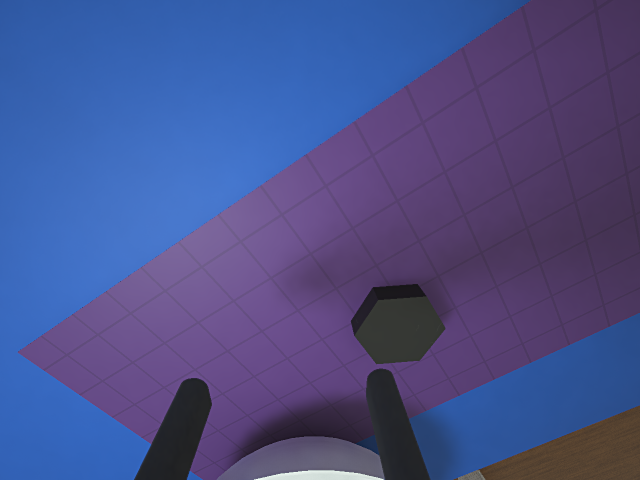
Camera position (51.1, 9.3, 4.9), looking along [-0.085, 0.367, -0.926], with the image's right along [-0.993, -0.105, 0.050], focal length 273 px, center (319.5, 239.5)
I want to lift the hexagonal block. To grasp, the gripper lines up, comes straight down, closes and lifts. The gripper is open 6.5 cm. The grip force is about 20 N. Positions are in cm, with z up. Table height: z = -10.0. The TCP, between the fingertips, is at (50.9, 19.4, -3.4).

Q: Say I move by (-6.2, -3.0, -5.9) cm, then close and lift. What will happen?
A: The fingers miss it, and close on air.

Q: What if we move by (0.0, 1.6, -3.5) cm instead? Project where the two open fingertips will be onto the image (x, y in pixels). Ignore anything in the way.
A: (232, 356) and (348, 351)

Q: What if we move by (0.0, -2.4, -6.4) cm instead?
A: (243, 269) and (351, 265)

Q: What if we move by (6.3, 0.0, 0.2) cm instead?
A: (42, 393) and (212, 384)

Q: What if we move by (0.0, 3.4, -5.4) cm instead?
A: (239, 356) and (340, 351)

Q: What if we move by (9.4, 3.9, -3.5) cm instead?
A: (61, 381) and (180, 375)

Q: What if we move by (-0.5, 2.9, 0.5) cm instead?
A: (221, 451) and (367, 442)

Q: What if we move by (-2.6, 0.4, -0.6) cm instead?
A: (274, 388) and (416, 381)
